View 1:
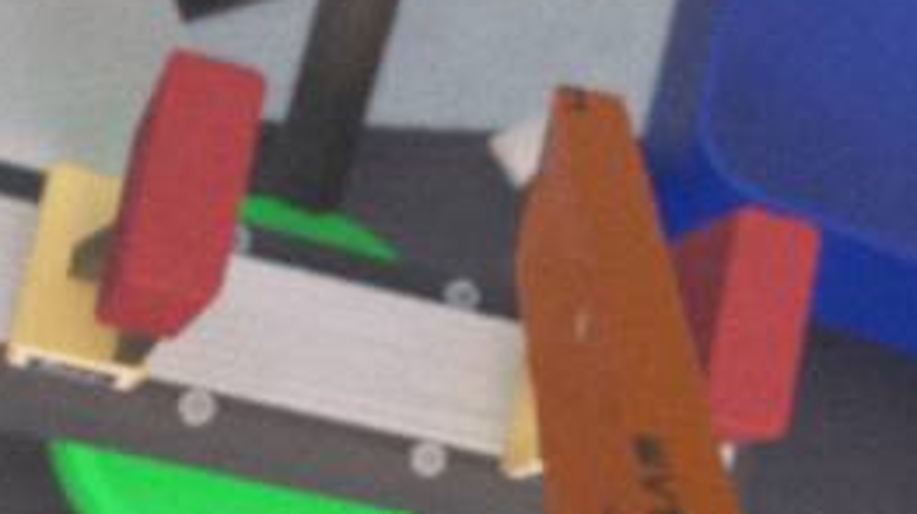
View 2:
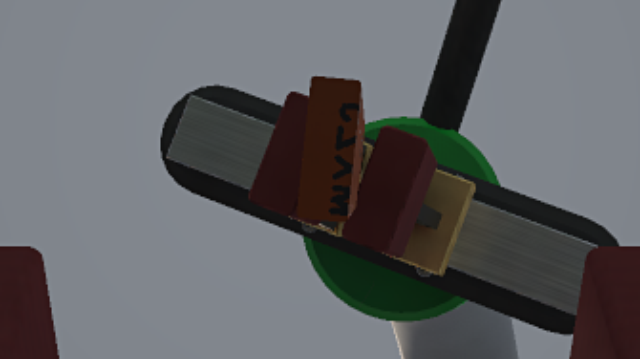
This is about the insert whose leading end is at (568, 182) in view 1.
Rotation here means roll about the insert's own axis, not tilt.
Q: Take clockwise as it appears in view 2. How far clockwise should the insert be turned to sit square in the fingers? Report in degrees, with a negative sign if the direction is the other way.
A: +15
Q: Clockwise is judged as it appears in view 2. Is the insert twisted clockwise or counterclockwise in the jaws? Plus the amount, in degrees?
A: counterclockwise, 15°
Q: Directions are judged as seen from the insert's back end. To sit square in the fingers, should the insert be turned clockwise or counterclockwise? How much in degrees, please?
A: counterclockwise, 15°
